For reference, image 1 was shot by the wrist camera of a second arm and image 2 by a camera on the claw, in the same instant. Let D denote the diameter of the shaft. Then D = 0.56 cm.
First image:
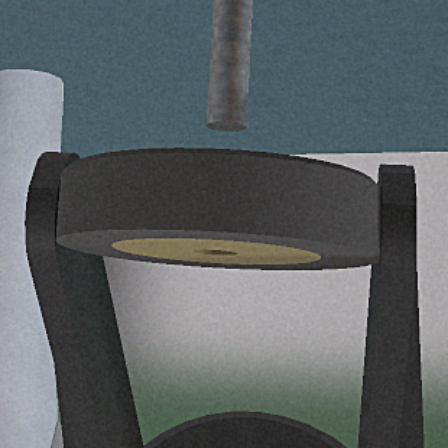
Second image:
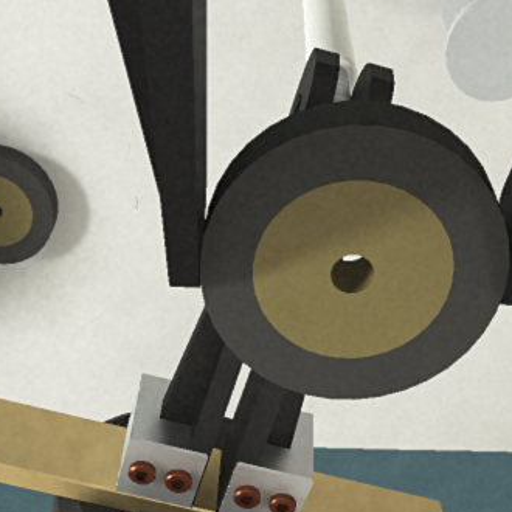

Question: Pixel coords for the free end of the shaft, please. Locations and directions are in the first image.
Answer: (226, 126)

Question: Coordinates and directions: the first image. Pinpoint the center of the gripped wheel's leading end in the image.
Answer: (217, 180)

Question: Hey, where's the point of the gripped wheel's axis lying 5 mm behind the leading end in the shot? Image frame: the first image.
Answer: (216, 217)

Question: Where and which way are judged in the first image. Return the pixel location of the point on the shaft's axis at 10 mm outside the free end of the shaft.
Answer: (222, 198)

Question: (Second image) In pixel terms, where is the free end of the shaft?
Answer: (346, 198)

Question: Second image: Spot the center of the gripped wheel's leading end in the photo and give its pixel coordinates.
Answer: (349, 242)

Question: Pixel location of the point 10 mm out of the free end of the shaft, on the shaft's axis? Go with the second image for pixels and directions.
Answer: (349, 229)

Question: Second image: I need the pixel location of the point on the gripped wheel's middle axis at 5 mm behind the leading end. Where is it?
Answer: (350, 258)

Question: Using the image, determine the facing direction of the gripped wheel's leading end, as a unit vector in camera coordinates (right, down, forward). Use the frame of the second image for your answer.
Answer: [0.06, -0.61, 0.79]

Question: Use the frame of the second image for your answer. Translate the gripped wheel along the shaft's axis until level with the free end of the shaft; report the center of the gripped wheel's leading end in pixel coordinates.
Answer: (346, 216)

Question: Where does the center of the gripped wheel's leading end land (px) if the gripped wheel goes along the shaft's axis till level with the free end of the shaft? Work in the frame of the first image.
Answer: (221, 121)

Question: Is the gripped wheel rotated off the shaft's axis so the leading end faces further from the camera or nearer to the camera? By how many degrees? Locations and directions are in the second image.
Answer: 1° further

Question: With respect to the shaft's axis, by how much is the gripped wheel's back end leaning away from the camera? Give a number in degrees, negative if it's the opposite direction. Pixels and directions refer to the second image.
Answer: -1

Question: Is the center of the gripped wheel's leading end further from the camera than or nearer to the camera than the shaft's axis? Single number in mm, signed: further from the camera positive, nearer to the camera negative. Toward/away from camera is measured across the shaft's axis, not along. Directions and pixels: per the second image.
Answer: +2.9

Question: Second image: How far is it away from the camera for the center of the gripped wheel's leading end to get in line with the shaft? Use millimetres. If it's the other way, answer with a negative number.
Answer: -2.9

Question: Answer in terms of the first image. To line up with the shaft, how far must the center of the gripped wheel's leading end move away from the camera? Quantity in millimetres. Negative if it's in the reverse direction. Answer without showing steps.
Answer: +2.8
